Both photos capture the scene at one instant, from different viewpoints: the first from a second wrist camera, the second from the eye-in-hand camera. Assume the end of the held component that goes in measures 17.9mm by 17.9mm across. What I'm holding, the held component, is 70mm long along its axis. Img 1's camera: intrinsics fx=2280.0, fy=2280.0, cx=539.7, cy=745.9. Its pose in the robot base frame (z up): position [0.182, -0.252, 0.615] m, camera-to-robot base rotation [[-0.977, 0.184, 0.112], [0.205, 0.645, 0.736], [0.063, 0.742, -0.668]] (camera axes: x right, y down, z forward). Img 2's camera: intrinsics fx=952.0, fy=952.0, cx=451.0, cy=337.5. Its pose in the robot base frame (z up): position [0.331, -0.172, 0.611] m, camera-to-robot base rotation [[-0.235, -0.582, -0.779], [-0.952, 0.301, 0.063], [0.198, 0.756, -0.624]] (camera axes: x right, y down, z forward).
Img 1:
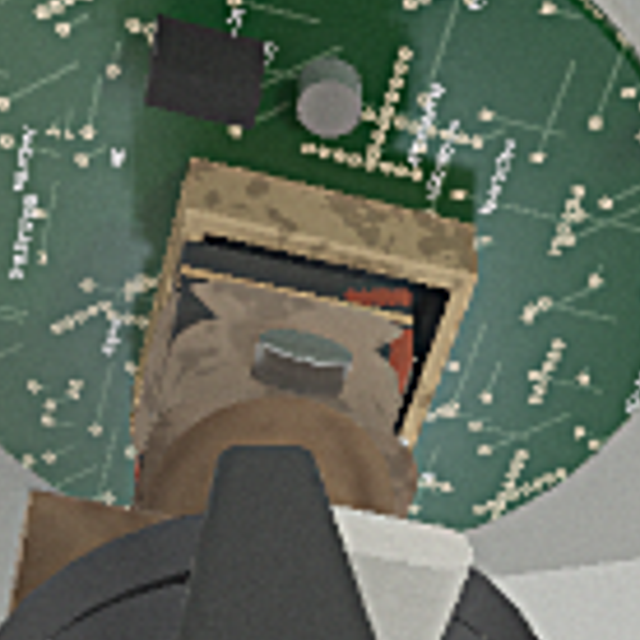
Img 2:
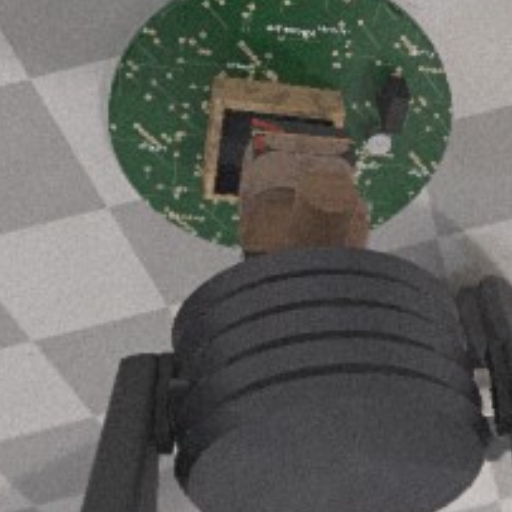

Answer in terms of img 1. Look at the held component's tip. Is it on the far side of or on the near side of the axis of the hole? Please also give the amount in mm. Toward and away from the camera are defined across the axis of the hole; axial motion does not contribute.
4 mm to the near side
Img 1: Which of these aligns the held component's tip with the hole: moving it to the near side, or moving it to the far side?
far side
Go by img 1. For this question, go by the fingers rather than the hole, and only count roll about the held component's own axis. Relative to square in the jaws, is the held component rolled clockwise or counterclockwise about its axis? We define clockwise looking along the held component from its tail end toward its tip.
clockwise
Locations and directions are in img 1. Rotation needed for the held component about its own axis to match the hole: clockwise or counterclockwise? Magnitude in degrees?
0 degrees
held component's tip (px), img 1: (272, 349)
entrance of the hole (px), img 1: (299, 360)
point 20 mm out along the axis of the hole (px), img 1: (297, 524)
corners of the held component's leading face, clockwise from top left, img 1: (188, 240), (403, 288), (349, 448), (146, 407)
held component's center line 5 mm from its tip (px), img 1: (271, 388)
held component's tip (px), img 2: (294, 159)
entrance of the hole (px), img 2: (272, 158)
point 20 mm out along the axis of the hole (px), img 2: (281, 229)
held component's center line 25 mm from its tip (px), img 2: (307, 252)
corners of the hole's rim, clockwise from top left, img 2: (224, 108), (335, 120), (315, 202), (212, 194)
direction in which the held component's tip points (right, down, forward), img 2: [-0.20, -0.76, 0.62]
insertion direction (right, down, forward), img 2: [-0.20, -0.76, 0.62]
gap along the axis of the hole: 4 mm
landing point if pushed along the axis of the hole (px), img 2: (292, 147)
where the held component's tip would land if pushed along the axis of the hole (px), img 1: (273, 321)
